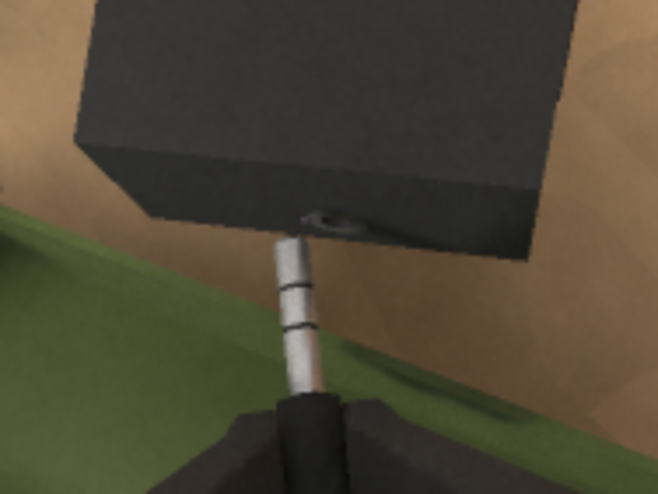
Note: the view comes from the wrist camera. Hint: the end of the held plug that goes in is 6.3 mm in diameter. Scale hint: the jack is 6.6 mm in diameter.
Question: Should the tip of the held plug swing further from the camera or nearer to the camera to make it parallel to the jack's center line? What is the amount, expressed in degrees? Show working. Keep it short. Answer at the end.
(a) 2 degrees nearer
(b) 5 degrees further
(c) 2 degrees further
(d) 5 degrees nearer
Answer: If it were straight, the held plug would be seen about 75° from end-on
It's seen about 70° from end-on
Its tail end leans 75 - 70 = 5° nearer to the camera, so its tip points further from the camera
So: d
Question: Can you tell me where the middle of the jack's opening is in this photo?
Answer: [336, 222]
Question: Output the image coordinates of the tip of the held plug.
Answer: [290, 239]
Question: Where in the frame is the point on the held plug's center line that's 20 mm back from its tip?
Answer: [302, 346]
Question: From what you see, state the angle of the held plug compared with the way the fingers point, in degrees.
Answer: 67 degrees
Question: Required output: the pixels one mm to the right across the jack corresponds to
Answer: 5.2
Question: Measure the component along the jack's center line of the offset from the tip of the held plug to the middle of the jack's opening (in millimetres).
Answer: 7.3 mm
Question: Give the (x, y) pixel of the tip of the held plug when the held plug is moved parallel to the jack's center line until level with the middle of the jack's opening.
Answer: [297, 200]
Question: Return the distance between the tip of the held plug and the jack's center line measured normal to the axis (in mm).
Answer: 11.9 mm
